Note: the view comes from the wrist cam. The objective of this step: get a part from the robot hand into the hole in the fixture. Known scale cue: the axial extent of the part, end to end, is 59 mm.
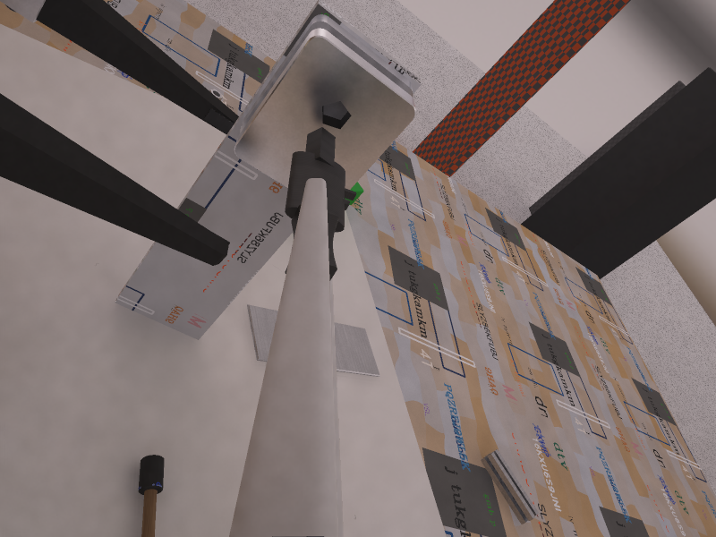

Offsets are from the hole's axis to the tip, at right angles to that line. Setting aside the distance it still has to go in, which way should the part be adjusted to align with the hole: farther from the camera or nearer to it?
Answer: Nearer
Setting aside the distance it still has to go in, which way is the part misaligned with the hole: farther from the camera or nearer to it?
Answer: Farther
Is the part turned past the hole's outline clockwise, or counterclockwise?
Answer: counterclockwise
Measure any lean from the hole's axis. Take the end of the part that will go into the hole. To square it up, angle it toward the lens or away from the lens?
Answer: Away from the lens
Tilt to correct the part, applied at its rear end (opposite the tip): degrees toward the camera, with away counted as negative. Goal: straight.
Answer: 5°
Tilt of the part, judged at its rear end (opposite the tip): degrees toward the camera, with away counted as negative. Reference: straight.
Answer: -5°
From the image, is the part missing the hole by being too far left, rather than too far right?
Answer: Yes
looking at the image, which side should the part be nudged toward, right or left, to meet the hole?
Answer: right
